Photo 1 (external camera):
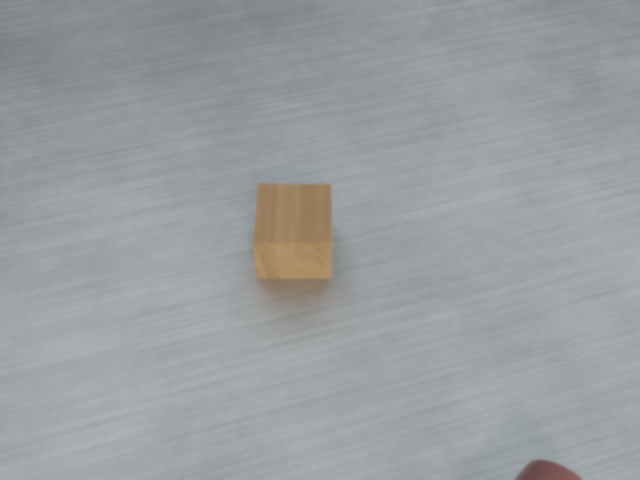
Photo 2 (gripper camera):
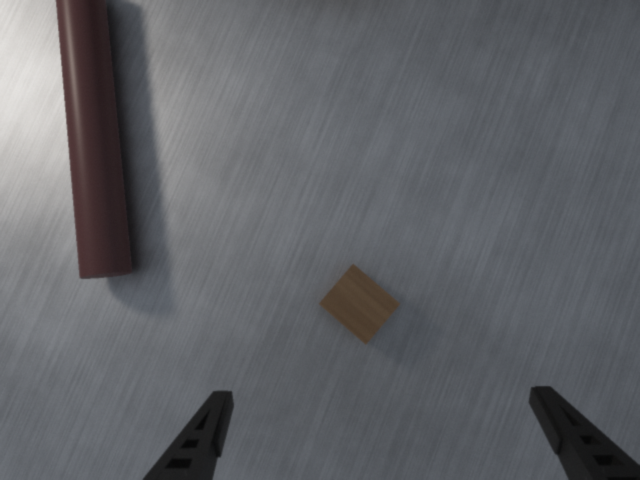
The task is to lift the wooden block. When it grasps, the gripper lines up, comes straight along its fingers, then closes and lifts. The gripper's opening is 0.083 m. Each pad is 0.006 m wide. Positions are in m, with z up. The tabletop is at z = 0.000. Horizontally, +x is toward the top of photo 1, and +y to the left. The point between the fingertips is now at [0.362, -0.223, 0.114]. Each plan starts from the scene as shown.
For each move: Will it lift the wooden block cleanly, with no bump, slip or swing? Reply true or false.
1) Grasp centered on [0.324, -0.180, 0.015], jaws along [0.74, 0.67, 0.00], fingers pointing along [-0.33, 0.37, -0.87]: false
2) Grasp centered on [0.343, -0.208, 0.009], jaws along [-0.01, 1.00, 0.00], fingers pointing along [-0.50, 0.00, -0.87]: true
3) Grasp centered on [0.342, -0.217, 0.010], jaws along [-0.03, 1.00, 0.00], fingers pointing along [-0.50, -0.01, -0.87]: true
